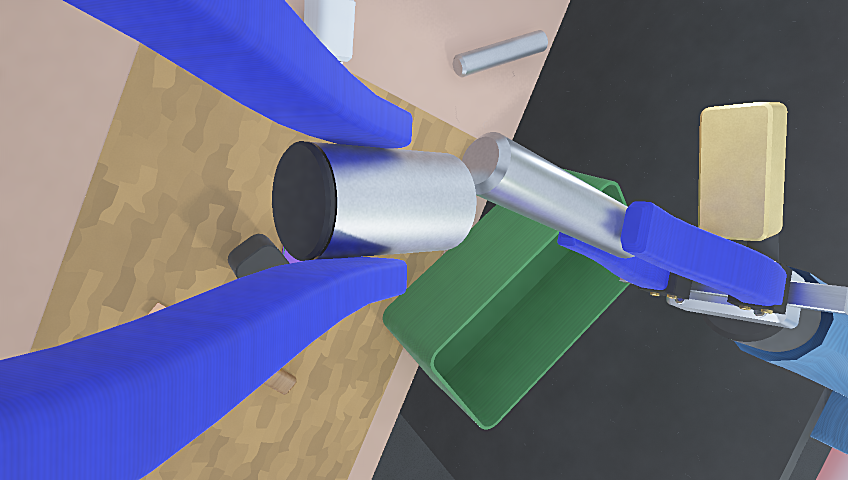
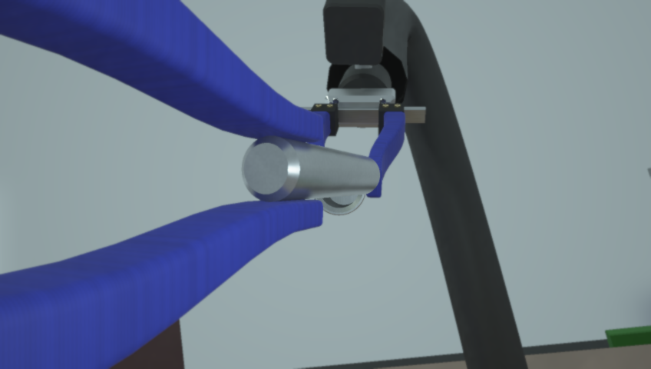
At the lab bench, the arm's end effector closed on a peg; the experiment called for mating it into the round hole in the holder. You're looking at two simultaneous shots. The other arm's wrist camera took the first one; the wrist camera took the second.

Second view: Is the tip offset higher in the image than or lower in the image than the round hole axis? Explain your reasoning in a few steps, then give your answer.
Tip at x=362, y=175, round hole at x=338, y=188
Gap along the axis ≈ 7.1 mm
Pushed straight in, it lands at x=362, y=175
Its miss has a component of 12.6 px toward the top of the picture
Scale that way ≈ 2.26 px/mm
Offset = 12.6 / 2.26 = 5.6 mm
=> higher
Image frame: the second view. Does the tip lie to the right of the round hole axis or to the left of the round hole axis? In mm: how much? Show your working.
Tip at x=362, y=175, round hole at x=338, y=188
Gap along the axis ≈ 7.1 mm
Pushed straight in, it lands at x=362, y=175
Its miss has a component of 23.6 px right
Scale that way ≈ 2.26 px/mm
Offset = 23.6 / 2.26 = 10.4 mm
=> right, 10.4 mm
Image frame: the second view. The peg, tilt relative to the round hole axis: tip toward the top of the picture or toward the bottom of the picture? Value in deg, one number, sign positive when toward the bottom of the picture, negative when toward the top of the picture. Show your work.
Tip at x=362, y=175
50 mm back along its center line: x=315, y=172
If it were straight, that would be at x=359, y=170
The difference has a component of 1.3 px toward the bottom of the picture
At about 3.25 px/mm, that's 1.3 / 3.25 = 0.4 mm
Its tail end leans asin(0.4 / 50) = 0° that way
=> 0
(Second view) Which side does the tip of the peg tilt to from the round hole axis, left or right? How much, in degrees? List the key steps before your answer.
Tip at x=362, y=175
50 mm back along its center line: x=315, y=172
If it were straight, that would be at x=359, y=170
The difference has a component of 44.5 px left
At about 3.24 px/mm, that's 44.5 / 3.24 = 13.7 mm
Its tail end leans asin(13.7 / 50) = 16° that way, so its tip points right
=> right, 16 deg
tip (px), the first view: x=479, y=160
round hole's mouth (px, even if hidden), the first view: x=442, y=201
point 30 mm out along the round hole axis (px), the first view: x=519, y=202
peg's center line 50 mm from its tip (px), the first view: x=584, y=213
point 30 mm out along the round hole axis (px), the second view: x=332, y=188
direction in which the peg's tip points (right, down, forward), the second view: [0.38, 0.00, 0.93]
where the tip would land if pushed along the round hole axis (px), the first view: x=459, y=158
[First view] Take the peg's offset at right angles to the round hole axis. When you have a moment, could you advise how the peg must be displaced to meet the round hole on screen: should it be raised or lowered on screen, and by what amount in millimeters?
Lowered, 10.6 mm
